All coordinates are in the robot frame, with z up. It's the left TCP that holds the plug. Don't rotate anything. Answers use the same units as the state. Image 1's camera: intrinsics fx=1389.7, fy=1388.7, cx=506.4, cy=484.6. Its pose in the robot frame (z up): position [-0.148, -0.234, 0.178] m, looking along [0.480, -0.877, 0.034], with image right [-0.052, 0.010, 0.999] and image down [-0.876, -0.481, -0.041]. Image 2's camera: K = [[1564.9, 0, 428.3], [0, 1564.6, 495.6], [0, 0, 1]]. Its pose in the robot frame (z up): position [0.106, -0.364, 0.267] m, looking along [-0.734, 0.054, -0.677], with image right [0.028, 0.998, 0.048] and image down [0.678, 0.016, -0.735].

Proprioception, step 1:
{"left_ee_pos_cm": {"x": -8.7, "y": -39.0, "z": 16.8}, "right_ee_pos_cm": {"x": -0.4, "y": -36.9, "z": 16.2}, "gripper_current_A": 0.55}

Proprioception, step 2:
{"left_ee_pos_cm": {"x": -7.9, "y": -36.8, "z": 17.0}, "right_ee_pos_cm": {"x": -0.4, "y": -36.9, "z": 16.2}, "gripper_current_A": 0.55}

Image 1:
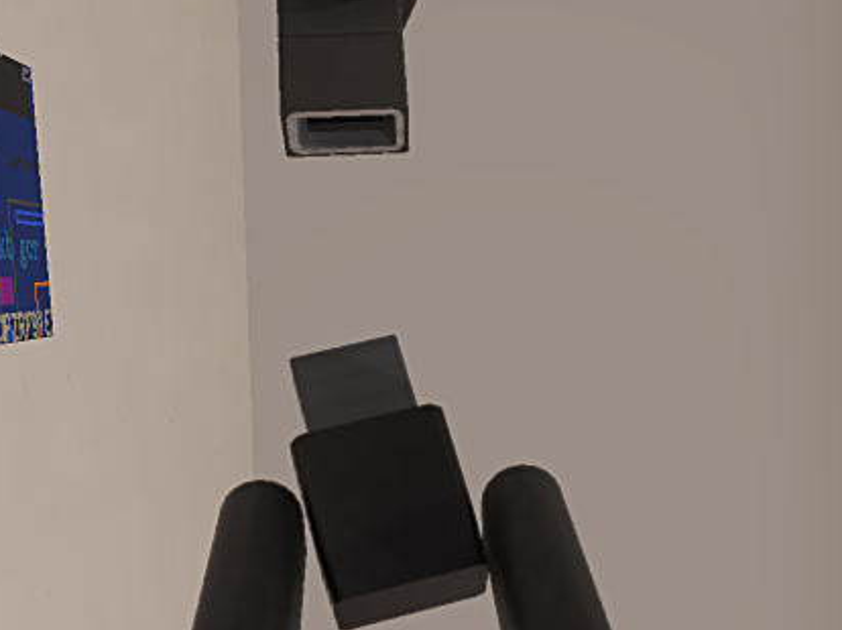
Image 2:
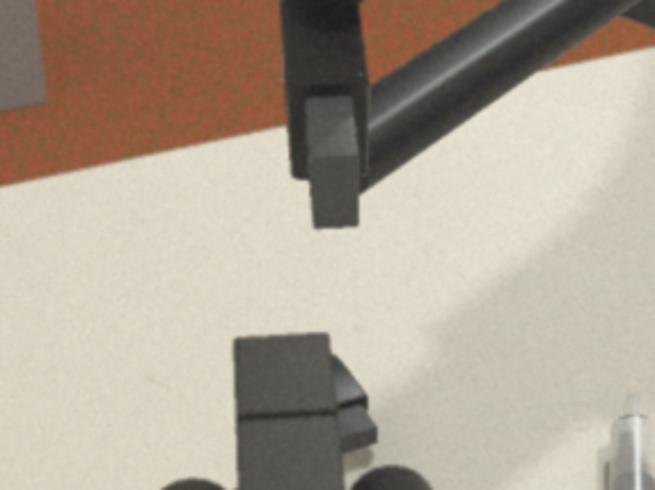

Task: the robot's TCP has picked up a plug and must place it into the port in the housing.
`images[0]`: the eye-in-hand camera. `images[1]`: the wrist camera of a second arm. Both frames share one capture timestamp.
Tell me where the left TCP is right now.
{"x": -7.9, "y": -36.8, "z": 17.0}
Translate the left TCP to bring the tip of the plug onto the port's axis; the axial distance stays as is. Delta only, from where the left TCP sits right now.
{"x": 0.1, "y": -0.8, "z": 0.1}
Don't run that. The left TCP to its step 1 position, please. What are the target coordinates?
{"x": -8.7, "y": -39.0, "z": 16.8}
